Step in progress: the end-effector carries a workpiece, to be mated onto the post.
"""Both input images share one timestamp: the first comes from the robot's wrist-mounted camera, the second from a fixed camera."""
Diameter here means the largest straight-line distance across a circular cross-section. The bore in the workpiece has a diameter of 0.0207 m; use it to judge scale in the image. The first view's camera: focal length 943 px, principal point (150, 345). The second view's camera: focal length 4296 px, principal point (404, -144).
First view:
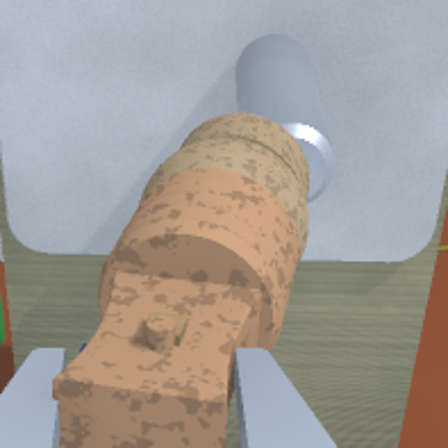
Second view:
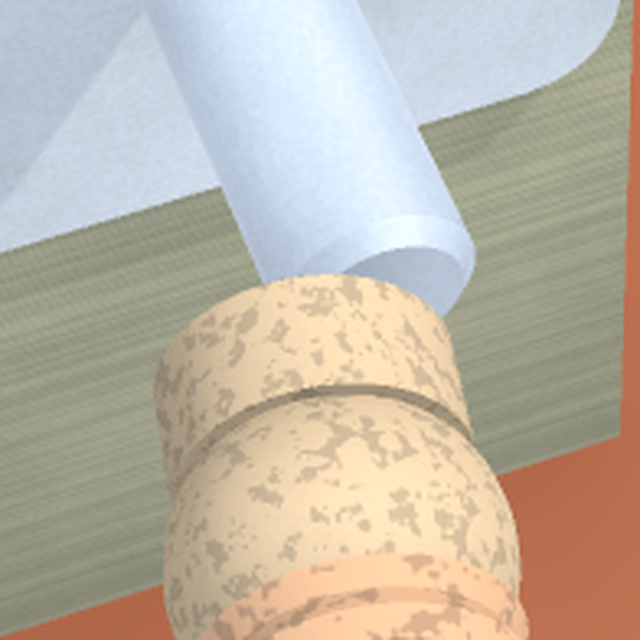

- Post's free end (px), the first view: (288, 171)
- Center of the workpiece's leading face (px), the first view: (241, 178)
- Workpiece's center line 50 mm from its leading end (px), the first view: (191, 300)
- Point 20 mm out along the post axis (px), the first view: (295, 217)
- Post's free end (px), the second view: (385, 301)
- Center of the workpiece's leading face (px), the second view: (303, 371)
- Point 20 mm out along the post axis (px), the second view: (463, 472)
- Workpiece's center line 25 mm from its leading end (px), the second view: (346, 596)
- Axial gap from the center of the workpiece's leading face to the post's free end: 5.0 mm
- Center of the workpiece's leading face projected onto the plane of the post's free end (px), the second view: (284, 329)
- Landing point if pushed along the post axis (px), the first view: (240, 168)
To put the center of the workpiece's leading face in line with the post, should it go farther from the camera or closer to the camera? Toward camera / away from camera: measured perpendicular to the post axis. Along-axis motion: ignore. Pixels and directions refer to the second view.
Farther
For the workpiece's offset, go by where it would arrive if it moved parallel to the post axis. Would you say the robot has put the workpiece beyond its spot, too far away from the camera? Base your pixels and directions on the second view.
No
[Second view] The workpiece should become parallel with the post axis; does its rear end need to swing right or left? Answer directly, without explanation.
Right
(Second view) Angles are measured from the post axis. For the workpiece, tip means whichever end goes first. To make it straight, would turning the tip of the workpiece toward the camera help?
Yes
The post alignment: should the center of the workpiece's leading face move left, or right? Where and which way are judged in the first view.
Right
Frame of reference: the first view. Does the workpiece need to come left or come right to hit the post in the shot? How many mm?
Right, 9.6 mm
